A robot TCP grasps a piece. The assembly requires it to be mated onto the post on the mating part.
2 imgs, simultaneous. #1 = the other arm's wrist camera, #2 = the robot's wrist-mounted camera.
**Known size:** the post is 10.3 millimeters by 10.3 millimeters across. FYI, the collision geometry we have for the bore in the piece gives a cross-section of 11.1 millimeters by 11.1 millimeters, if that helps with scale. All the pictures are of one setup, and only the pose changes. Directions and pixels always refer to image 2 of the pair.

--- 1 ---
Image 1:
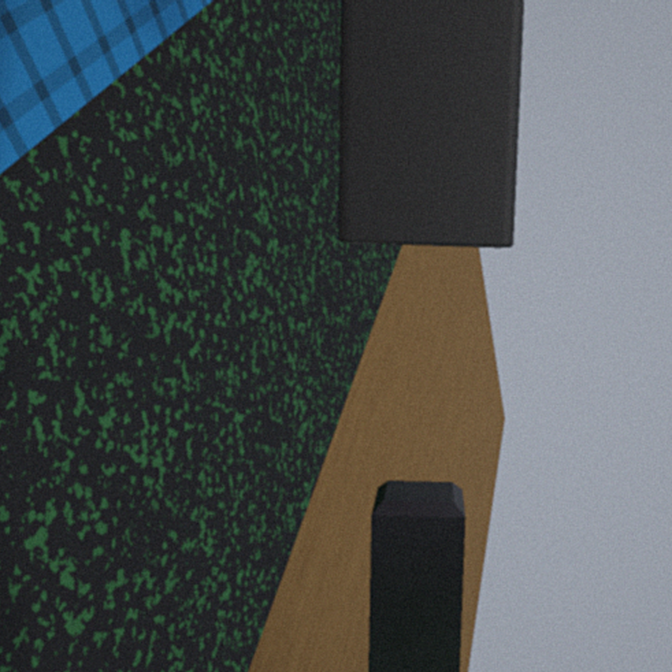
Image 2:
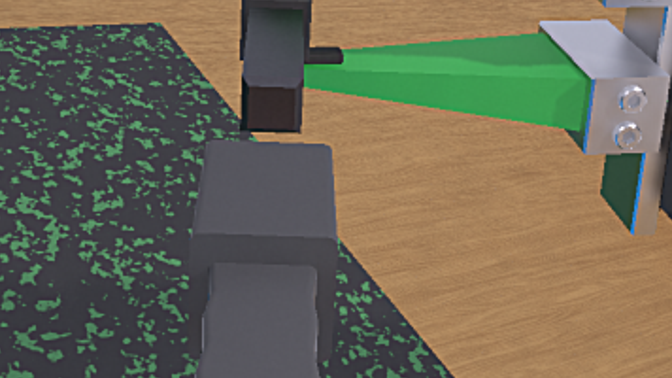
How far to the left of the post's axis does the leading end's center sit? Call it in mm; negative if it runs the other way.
0
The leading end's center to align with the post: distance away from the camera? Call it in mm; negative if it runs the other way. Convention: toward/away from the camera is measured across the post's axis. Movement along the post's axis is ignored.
0
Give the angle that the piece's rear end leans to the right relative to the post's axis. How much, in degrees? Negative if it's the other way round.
0
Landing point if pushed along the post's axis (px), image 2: [271, 108]

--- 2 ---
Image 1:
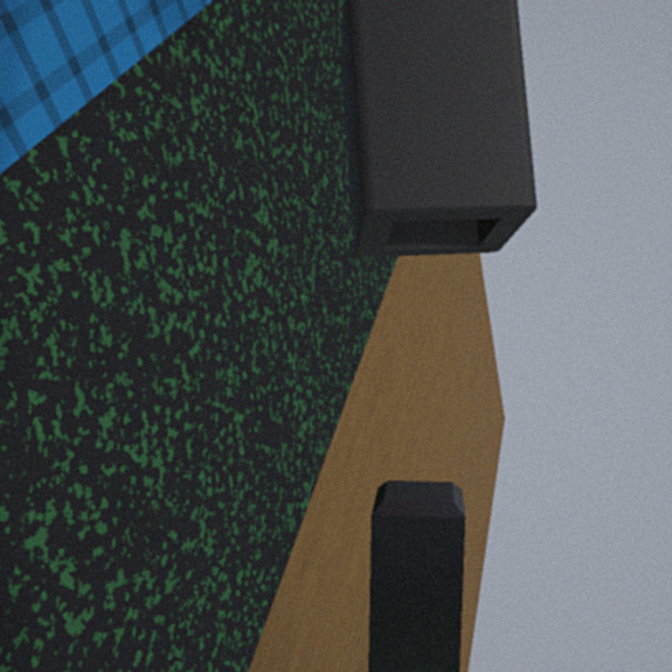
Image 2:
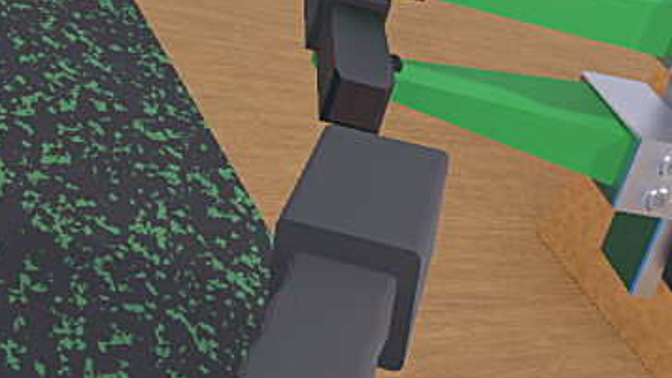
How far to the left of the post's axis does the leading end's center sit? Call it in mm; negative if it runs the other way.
-2
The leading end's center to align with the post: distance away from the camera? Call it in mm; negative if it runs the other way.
1
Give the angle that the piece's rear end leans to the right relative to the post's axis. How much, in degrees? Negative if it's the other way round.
-16
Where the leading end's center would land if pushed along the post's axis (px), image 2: [366, 98]
